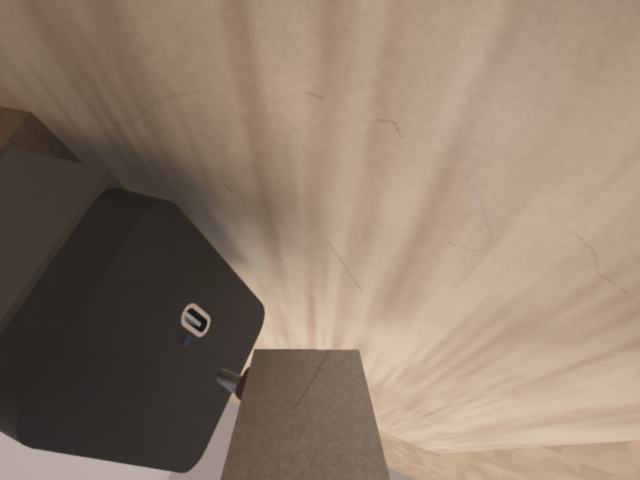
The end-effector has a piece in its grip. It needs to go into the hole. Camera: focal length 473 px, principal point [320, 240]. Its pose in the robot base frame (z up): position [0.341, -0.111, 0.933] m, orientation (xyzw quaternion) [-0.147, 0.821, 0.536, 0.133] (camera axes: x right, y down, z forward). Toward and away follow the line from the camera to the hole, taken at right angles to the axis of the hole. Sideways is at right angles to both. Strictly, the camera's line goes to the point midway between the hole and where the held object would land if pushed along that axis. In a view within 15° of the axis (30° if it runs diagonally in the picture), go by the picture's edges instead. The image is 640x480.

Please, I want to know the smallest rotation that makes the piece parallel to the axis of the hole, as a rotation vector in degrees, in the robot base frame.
[0, 0, -9]
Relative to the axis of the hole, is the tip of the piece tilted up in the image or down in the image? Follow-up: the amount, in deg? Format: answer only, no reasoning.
1° down
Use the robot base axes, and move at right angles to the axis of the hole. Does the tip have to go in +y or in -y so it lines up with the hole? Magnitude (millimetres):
3 mm -y
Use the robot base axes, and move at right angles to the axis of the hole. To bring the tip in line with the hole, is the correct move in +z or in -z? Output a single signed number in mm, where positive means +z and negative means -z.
-8
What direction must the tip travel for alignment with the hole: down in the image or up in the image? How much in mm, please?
8 mm up
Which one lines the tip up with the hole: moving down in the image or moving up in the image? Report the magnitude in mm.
8 mm up
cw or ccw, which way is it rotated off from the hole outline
cw
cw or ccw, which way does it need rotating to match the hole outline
ccw
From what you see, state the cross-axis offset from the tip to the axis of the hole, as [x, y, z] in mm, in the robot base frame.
[1.1, -2.9, -7.9]
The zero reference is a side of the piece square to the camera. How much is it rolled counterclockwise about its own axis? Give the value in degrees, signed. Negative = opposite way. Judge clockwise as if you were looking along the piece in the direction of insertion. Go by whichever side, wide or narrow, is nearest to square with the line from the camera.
-10
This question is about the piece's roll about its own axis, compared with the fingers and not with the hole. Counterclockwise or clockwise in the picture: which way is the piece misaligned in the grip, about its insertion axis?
counterclockwise
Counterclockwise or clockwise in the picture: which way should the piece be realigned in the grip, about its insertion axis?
clockwise
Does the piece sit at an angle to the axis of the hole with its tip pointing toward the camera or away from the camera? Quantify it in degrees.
9° away
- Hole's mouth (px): [196, 320]
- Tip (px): [228, 381]
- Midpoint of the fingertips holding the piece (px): [306, 388]
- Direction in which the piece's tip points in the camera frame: [-0.85, -0.15, 0.51]
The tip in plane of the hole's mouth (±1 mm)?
No
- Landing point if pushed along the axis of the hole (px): [183, 363]
